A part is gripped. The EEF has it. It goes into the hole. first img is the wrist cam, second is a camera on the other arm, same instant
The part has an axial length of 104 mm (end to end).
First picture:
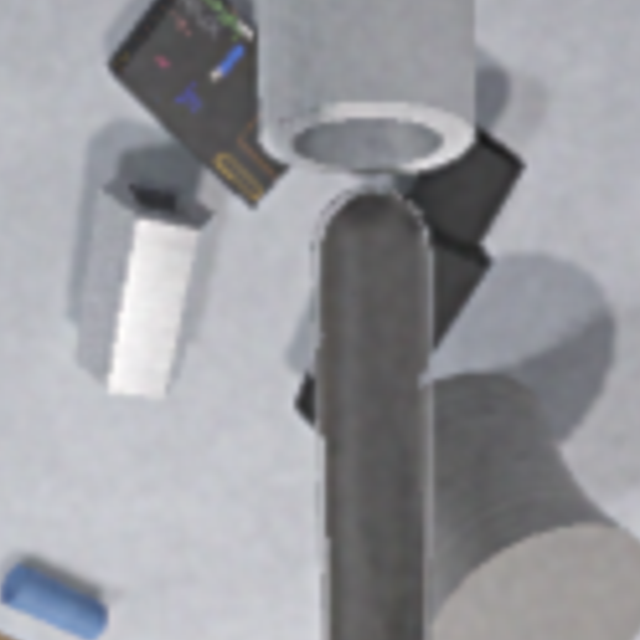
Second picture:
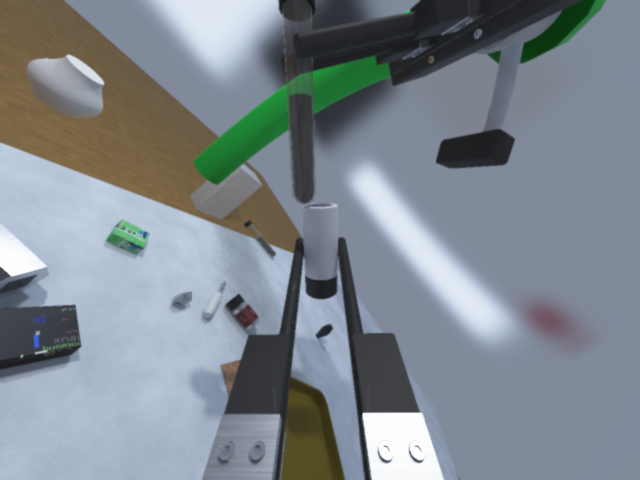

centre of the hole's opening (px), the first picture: (367, 144)
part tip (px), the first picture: (368, 188)
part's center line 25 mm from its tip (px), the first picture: (372, 405)
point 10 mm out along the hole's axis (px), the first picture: (368, 242)
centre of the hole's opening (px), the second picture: (320, 205)
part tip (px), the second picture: (304, 204)
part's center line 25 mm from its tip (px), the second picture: (302, 161)
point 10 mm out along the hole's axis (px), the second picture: (319, 189)
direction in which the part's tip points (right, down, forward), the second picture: [0.02, 0.96, 0.28]
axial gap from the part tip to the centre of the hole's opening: 0.0015 m
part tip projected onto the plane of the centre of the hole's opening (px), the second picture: (304, 206)
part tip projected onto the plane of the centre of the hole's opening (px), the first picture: (368, 174)

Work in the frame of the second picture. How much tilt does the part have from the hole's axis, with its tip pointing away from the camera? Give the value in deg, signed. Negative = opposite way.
0

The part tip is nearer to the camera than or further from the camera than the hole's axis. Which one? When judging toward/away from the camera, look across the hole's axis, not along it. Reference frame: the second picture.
nearer

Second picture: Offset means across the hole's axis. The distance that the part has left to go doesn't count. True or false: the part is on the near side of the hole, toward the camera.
True
